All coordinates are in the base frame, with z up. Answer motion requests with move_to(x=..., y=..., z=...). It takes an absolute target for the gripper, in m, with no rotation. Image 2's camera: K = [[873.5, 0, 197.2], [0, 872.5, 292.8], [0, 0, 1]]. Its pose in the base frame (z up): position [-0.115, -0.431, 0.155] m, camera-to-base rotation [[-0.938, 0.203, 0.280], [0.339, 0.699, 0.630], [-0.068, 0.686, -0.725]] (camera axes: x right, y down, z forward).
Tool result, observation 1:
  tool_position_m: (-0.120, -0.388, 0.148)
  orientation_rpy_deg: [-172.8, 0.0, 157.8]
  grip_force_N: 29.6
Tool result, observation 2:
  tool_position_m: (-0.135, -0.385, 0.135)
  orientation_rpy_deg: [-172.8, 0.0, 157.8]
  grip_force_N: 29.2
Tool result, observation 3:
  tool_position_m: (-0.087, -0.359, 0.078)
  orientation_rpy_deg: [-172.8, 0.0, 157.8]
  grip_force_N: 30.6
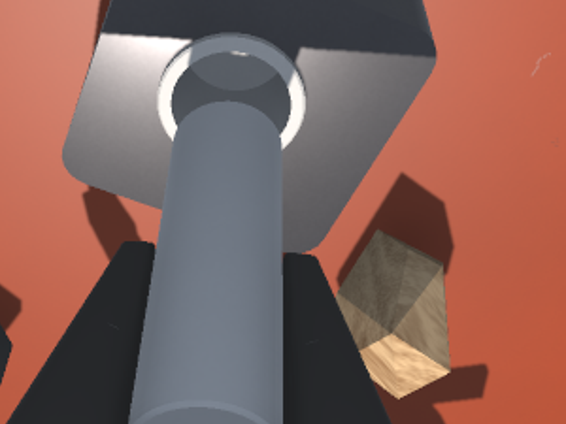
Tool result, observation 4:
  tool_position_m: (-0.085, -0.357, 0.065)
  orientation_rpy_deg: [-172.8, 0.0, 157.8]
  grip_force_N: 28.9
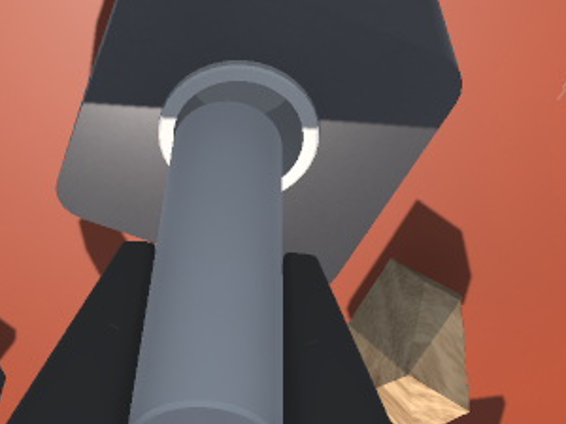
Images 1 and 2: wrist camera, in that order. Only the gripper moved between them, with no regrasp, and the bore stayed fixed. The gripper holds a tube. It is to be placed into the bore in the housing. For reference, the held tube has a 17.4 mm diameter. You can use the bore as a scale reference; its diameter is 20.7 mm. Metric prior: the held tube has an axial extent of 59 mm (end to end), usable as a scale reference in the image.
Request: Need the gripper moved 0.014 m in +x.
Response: move_to(x=-0.071, y=-0.357, z=0.065)
